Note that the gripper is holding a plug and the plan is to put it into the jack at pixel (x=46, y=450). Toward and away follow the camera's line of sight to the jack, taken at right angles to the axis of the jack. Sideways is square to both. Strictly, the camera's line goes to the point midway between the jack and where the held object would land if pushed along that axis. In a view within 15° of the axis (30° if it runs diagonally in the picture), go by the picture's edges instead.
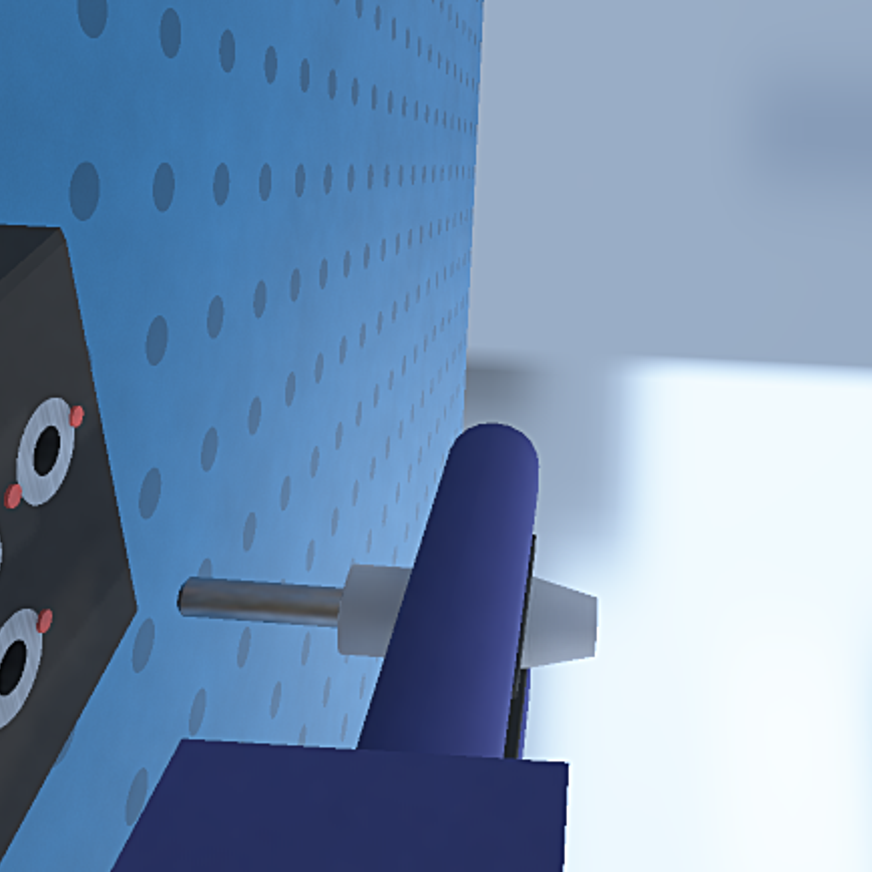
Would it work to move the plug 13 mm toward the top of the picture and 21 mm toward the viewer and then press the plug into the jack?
Yes. It's already straight, so go ahead.
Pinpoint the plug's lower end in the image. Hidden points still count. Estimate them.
(182, 595)
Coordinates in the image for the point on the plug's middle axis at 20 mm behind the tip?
(366, 609)
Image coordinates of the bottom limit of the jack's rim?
(40, 476)
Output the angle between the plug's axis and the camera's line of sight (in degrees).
71
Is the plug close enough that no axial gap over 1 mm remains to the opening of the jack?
no
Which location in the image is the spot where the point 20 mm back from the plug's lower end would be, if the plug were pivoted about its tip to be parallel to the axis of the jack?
(366, 605)
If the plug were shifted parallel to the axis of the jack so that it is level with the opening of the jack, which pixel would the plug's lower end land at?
(114, 592)
